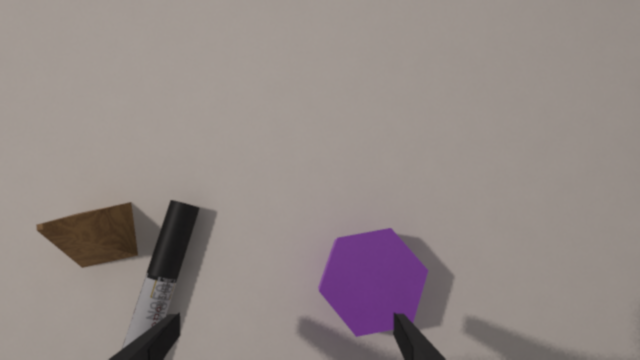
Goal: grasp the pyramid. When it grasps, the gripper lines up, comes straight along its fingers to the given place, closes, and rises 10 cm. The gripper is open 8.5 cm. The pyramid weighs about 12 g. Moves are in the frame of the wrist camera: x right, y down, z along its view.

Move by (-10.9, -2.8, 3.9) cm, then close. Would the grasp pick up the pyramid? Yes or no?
Yes

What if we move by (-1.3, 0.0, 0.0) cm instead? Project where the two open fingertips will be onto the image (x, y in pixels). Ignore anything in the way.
(146, 323) and (359, 323)

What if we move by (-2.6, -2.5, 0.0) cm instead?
(115, 261) and (328, 261)

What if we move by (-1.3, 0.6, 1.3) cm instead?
(161, 326) and (358, 325)

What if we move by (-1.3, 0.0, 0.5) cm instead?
(152, 319) and (359, 319)

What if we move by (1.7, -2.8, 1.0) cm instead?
(230, 248) and (429, 249)

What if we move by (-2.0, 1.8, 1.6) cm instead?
(147, 351) and (340, 351)
